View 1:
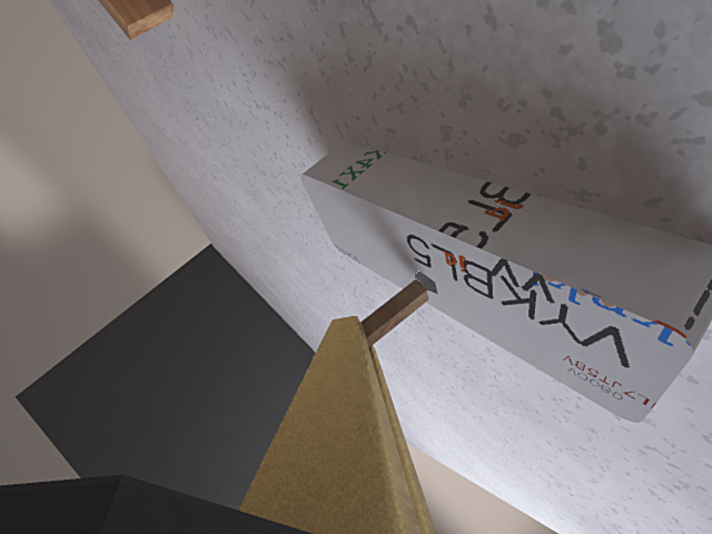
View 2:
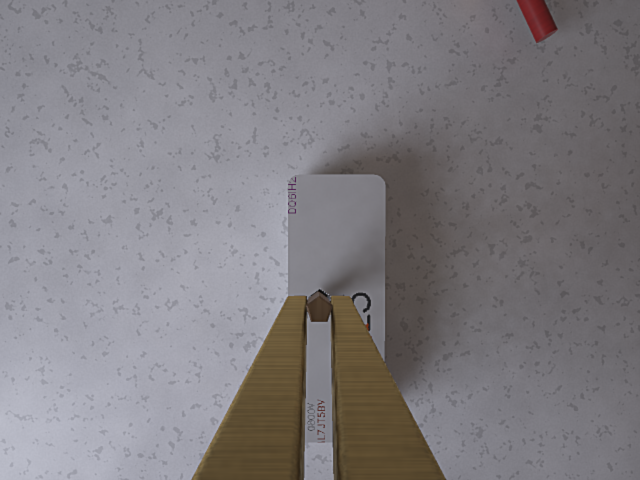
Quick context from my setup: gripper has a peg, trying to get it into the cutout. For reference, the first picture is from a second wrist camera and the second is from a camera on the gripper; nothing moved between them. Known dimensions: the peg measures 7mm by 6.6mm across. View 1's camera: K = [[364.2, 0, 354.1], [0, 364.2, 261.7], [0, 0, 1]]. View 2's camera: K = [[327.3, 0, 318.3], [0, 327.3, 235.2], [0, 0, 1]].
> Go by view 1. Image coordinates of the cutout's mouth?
(425, 282)

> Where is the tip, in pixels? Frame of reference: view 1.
(421, 288)

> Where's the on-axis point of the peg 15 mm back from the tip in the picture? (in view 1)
(378, 322)

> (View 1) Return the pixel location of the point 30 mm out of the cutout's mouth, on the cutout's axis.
(349, 364)

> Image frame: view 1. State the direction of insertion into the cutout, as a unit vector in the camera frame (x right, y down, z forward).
[0.69, -0.65, 0.31]

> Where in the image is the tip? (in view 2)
(318, 301)

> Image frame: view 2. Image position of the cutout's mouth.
(319, 300)

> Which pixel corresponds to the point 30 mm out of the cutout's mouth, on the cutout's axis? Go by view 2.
(320, 325)

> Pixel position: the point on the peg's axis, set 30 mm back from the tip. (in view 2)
(319, 308)

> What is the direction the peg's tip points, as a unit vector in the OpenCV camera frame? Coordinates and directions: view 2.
[-0.01, 0.13, 0.99]

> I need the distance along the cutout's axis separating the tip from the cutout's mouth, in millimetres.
1.9 mm

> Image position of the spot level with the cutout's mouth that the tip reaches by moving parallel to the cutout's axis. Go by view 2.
(318, 300)

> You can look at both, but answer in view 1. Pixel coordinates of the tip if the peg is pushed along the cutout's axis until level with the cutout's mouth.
(425, 283)

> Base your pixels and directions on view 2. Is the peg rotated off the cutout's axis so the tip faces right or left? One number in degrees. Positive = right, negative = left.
0

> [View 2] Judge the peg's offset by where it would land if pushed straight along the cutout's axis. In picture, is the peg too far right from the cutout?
No

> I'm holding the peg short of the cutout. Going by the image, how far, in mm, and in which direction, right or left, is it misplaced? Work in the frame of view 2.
0.7 mm, left

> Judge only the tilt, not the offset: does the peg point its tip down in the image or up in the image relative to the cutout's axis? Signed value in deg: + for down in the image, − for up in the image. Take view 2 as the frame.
9

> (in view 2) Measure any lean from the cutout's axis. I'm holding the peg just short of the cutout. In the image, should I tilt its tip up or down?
Up

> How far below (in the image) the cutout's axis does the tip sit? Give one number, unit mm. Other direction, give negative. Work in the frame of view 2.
-0.2

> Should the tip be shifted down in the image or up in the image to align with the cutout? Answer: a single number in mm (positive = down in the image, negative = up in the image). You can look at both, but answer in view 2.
0.2

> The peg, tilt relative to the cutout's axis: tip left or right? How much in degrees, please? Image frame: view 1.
right, 8°
